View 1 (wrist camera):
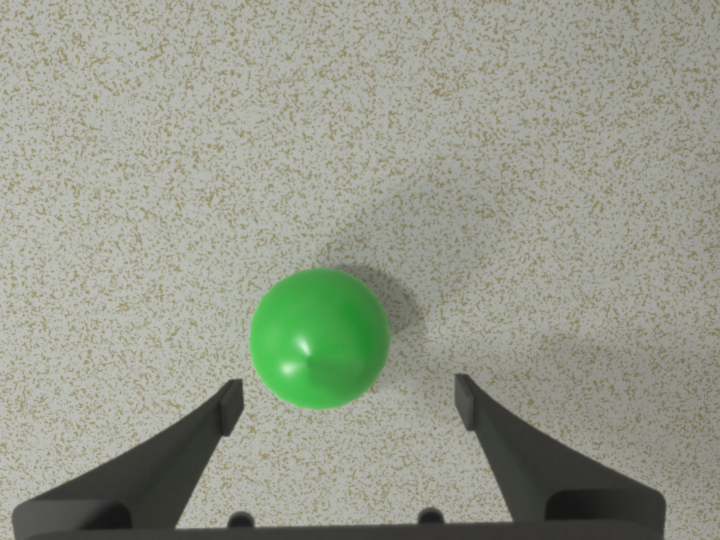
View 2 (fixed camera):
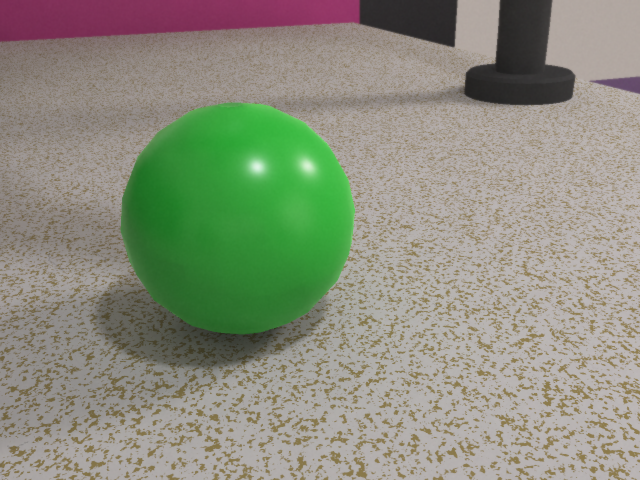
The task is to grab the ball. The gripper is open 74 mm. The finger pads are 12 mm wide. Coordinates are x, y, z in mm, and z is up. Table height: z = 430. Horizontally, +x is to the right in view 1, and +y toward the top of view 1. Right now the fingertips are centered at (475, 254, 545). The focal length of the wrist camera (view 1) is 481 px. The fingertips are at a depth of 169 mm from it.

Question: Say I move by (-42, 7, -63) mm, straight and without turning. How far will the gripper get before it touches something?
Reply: About 61 mm
